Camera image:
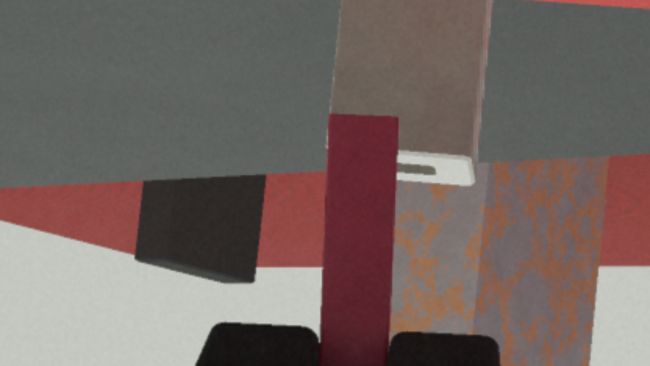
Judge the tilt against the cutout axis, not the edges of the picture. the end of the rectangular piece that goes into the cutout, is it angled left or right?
left
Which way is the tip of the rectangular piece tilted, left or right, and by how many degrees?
Left, 3 degrees
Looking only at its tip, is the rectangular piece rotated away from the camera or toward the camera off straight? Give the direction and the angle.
Toward the camera, 5°
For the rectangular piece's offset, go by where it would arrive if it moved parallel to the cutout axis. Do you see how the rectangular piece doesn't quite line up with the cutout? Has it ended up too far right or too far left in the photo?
It's ended up too far left.
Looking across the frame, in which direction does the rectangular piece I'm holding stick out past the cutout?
To the left.
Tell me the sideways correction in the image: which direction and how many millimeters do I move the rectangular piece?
Right, 4.7 mm
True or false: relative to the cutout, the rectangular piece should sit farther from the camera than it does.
True
